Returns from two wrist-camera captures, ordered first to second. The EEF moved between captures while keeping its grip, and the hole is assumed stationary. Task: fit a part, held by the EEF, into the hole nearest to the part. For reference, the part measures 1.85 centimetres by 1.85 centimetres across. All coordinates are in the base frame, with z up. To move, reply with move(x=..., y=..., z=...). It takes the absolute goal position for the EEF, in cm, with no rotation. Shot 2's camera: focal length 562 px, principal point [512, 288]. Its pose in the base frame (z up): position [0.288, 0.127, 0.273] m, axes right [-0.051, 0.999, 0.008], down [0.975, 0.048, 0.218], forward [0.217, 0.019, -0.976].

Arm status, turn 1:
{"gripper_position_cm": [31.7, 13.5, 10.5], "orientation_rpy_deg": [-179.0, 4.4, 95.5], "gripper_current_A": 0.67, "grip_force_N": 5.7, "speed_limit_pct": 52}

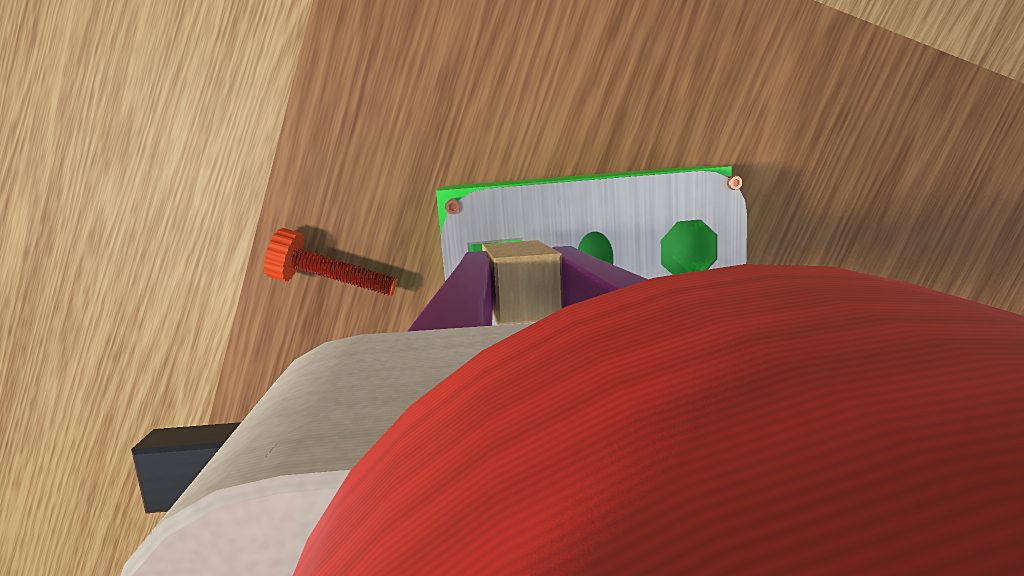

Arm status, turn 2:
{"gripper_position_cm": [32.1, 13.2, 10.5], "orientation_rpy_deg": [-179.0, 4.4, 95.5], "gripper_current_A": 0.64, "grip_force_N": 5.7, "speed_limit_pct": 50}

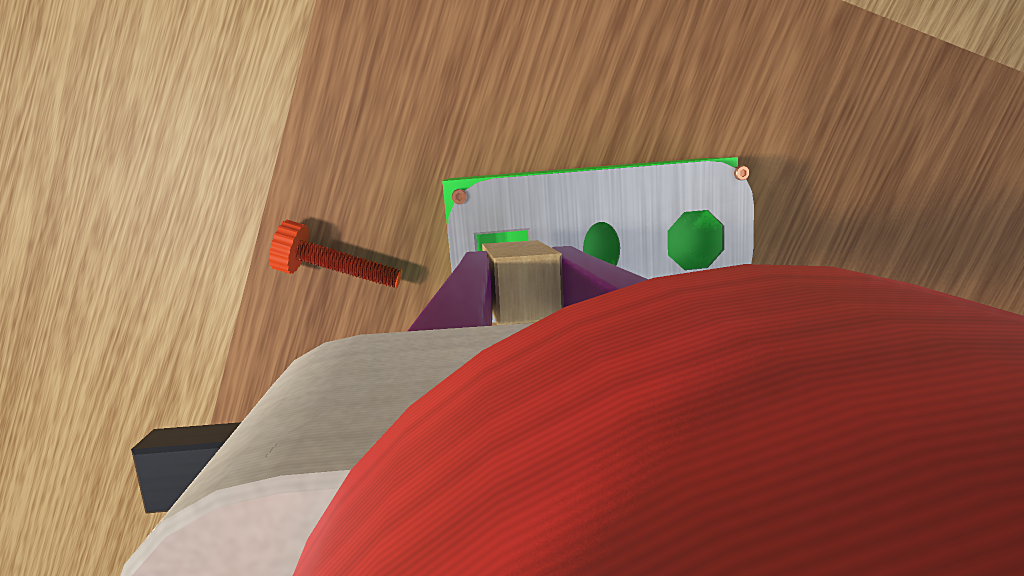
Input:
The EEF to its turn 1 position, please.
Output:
move(x=31.7, y=13.5, z=10.5)
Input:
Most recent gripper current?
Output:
0.64 A
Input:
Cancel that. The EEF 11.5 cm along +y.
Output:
move(x=32.1, y=24.7, z=10.5)
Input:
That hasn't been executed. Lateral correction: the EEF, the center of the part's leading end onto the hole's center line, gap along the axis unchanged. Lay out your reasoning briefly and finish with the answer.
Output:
Now at [32.1, 13.2, 10.5]
Move by [0.1, 0.0, 0.0]
x: 32.1 + 0.1 = 32.2
y: 13.2 + 0.0 = 13.2
z: 10.5 + 0.0 = 10.5
Final answer: move(x=32.2, y=13.2, z=10.5)
